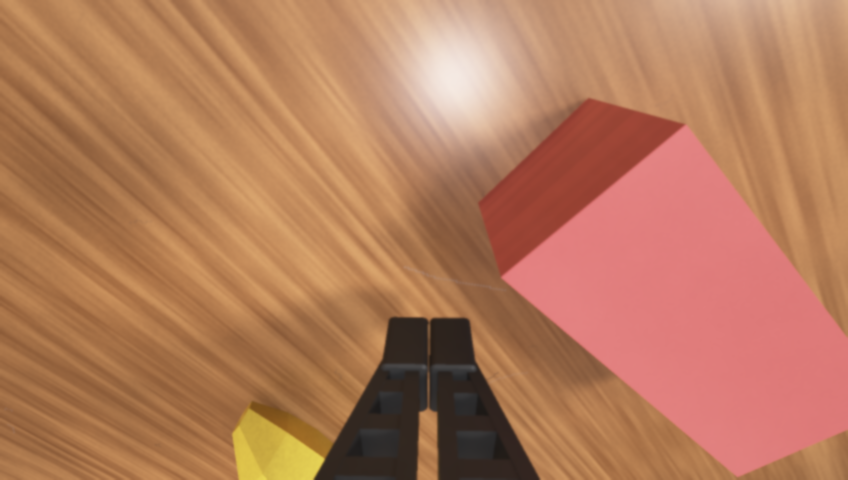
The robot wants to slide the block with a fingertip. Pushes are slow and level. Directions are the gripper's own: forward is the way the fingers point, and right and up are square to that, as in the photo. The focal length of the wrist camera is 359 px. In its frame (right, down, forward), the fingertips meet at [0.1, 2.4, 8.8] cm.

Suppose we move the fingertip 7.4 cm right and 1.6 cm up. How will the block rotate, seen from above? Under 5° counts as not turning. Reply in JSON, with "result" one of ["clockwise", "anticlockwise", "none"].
{"result": "clockwise"}

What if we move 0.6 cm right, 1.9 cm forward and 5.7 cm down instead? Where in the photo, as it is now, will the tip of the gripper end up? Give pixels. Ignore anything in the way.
[444, 420]

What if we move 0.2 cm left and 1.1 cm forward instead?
[423, 309]

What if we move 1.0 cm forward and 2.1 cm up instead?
[430, 242]
